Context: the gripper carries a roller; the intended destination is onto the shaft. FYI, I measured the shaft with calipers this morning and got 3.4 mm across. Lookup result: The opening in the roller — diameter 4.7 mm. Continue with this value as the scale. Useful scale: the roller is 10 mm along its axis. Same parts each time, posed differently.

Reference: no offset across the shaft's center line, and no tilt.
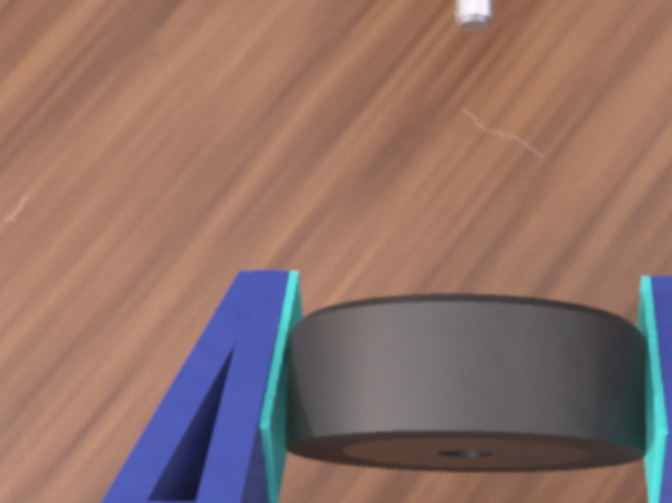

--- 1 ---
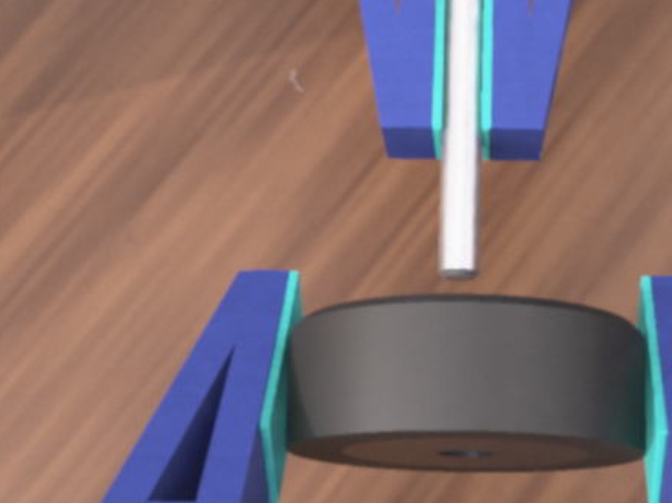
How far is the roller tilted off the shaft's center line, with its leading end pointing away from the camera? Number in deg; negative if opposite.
0

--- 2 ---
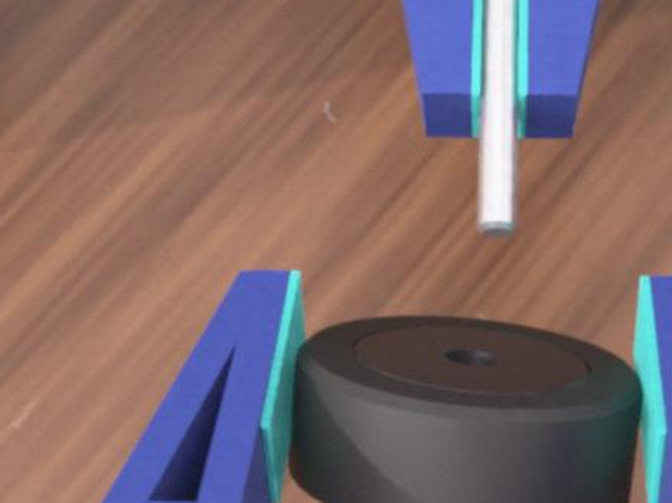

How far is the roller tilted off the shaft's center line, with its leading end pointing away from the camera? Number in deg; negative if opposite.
-33

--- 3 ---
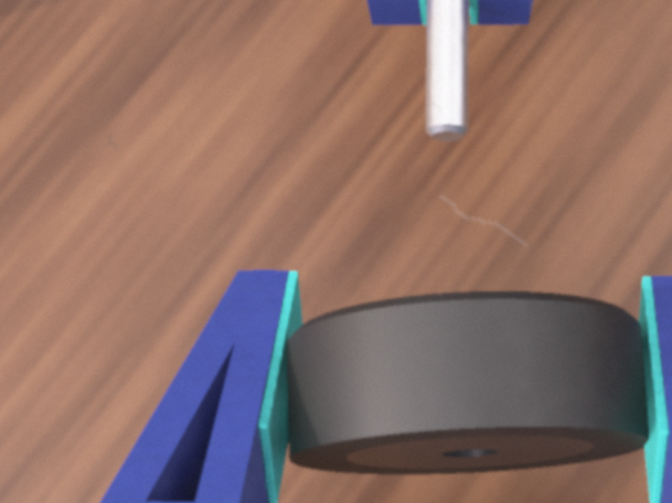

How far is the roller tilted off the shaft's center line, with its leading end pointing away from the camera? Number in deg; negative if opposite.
0

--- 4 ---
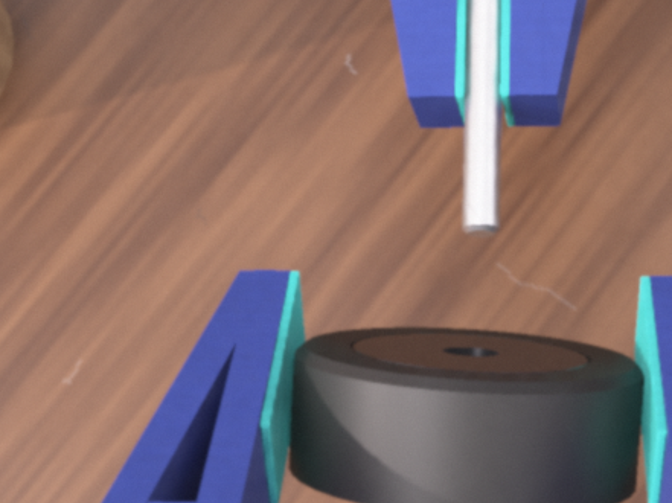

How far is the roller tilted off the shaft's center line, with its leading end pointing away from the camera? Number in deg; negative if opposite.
-19

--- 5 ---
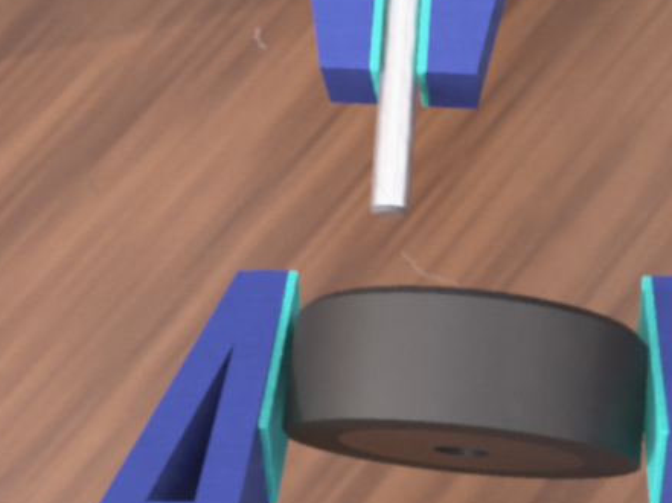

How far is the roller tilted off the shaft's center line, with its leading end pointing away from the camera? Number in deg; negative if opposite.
1

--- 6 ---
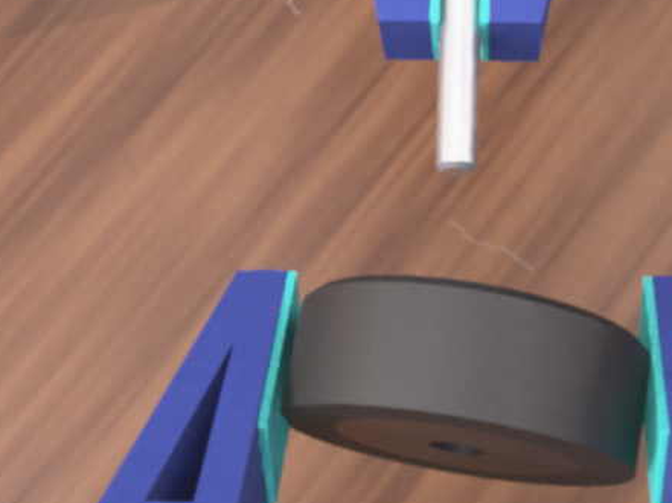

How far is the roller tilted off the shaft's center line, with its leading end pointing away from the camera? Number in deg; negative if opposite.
2

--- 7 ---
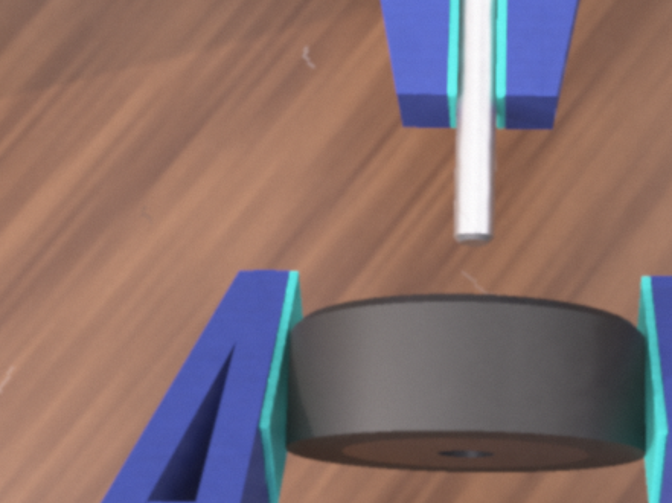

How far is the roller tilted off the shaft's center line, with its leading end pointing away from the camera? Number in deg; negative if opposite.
0
